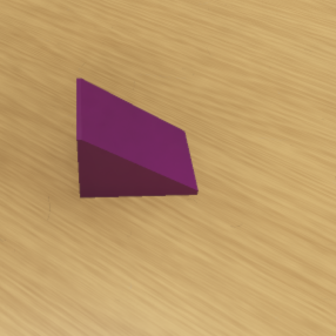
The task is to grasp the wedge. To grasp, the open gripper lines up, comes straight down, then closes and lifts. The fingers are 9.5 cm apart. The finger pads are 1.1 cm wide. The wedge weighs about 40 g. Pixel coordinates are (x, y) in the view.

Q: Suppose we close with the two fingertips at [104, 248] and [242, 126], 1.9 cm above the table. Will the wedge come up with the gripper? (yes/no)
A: no
